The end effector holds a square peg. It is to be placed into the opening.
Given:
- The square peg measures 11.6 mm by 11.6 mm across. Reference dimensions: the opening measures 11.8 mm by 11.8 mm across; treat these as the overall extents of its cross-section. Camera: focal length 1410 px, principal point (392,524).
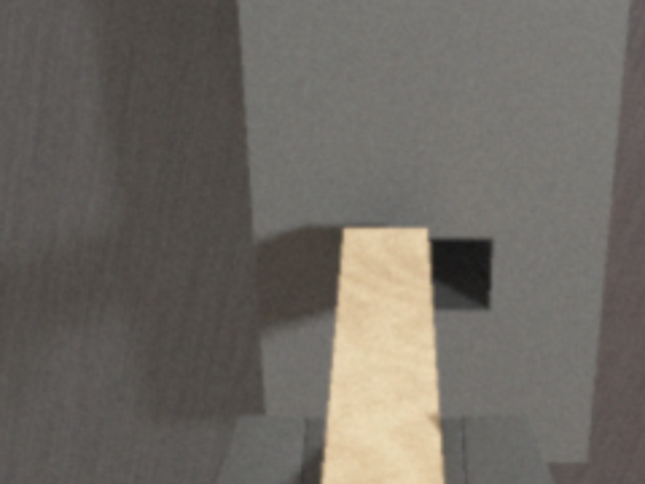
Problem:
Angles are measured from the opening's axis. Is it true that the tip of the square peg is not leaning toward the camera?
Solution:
Yes
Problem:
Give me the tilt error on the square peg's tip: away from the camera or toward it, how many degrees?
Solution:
Away from the camera, 5°
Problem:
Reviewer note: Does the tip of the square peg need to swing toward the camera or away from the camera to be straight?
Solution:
The tip needs to swing 5° toward the camera.
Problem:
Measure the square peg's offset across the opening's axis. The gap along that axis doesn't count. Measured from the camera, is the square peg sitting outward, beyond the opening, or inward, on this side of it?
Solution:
Inward
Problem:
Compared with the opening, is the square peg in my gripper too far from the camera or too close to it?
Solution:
It's too close to the camera.
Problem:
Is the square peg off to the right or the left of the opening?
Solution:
It's off to the left.
